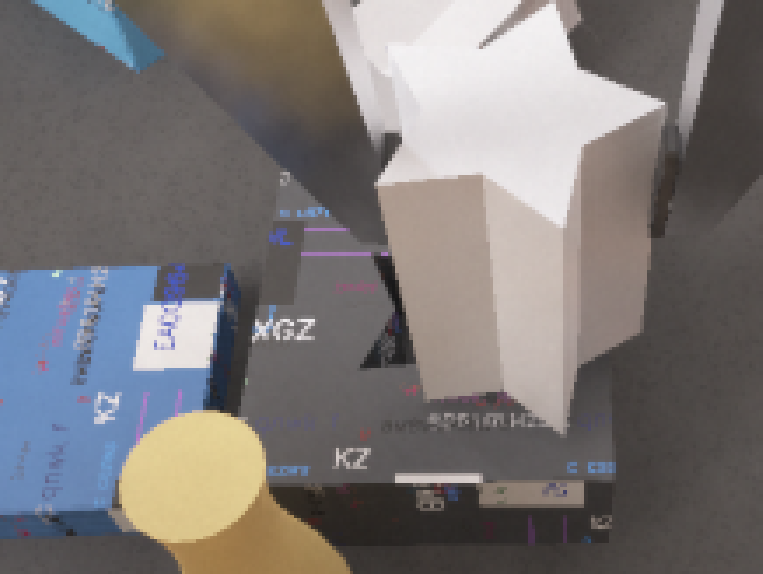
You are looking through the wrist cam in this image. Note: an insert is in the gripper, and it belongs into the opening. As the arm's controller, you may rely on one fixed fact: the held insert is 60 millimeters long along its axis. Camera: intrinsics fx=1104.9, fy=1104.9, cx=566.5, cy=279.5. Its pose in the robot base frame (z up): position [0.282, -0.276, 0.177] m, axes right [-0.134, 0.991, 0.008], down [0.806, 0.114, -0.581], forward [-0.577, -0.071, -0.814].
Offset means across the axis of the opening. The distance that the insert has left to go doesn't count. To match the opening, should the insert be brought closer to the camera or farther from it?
Farther

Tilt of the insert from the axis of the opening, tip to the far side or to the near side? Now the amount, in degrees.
far side, 3 degrees

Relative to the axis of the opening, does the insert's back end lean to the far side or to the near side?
near side

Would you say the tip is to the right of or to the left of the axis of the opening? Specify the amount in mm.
right, 10.9 mm

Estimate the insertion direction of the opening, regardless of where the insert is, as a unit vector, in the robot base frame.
[0.00, 0.00, -1.00]

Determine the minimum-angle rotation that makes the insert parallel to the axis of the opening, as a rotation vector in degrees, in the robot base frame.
[0, -3, 0]

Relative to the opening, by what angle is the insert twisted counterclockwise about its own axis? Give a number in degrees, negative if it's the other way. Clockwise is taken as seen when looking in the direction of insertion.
+1

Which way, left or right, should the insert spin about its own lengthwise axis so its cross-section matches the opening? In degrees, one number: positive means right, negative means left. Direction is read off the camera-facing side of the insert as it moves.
-1

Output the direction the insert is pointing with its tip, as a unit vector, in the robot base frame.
[-0.05, 0.00, -1.00]

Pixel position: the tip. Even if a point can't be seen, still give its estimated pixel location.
(523, 335)

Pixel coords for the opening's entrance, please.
(460, 308)

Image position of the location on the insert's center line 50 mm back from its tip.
(512, 155)

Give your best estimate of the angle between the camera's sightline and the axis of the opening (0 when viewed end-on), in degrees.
34 degrees

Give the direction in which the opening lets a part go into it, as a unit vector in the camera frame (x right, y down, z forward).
[-0.01, 0.58, 0.81]

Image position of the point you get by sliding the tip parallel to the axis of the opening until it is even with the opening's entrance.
(524, 343)

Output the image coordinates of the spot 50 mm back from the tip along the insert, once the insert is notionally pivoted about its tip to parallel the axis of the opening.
(515, 142)
